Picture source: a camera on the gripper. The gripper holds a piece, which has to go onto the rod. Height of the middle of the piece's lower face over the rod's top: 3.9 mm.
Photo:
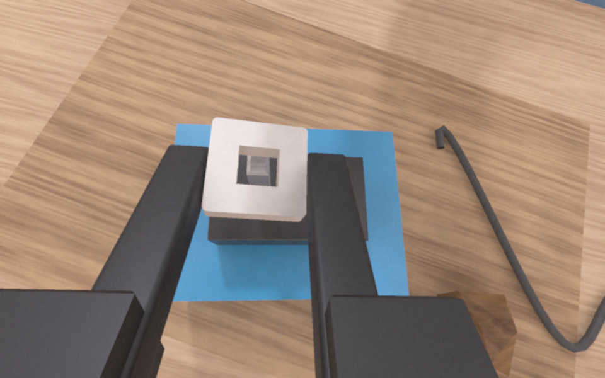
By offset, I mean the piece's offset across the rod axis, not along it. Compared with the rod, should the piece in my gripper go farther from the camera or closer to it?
It should go farther from the camera.

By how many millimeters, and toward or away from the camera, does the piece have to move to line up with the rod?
4.6 mm away from the camera.

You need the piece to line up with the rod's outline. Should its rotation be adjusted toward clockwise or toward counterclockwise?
It should be adjusted toward counterclockwise.

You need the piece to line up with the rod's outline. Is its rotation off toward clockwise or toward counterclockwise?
It's off toward clockwise.

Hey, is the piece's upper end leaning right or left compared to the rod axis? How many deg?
Right, 6°

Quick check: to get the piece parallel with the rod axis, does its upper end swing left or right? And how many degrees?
Left, 6°

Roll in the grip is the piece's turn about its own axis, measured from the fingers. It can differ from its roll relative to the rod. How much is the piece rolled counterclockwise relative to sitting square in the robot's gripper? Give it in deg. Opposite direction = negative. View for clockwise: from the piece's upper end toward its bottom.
0

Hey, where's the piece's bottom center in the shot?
(257, 174)

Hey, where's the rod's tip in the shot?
(257, 163)

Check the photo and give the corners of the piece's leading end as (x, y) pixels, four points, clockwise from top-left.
(214, 128), (303, 137), (301, 222), (203, 216)

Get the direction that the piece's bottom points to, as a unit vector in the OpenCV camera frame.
[-0.20, 0.31, 0.93]

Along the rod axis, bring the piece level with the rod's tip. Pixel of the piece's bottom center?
(258, 178)
